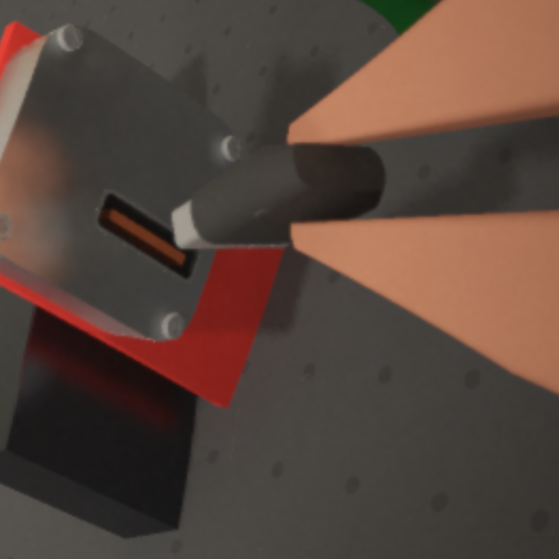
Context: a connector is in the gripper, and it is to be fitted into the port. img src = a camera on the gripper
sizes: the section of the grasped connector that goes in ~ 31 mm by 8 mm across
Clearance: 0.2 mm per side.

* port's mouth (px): (150, 237)
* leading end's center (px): (231, 229)
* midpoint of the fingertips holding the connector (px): (298, 187)
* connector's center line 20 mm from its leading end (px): (287, 198)
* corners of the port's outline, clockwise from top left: (107, 190), (200, 249), (189, 281), (95, 223)
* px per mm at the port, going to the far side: 3.2
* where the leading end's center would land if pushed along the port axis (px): (155, 232)
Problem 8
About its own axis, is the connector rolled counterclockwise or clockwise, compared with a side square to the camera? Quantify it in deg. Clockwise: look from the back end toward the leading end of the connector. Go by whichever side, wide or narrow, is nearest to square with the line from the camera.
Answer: 21° clockwise
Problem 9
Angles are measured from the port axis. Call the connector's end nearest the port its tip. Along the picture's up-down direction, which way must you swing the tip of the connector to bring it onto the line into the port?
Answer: Upward
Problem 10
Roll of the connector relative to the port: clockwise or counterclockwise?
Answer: counterclockwise
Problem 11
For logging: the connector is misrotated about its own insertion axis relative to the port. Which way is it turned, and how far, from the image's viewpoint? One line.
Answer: counterclockwise 25 degrees
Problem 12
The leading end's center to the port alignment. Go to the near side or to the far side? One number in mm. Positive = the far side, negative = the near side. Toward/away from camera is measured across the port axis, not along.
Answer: -1.8
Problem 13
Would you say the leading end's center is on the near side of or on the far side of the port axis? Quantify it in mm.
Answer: 1.8 mm to the far side
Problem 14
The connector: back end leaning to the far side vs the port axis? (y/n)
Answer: no
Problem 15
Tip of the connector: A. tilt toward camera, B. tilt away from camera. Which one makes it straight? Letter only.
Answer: A
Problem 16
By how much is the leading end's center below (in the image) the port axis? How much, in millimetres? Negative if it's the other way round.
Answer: -1.1
